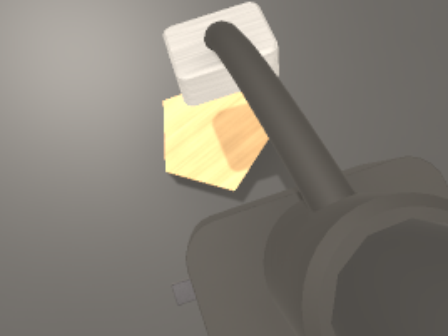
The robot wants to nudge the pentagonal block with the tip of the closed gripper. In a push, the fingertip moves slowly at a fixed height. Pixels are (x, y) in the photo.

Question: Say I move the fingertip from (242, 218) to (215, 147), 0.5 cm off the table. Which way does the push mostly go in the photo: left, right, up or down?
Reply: up

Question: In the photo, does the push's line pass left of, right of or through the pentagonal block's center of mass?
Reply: Through it

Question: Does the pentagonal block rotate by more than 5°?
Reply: No.
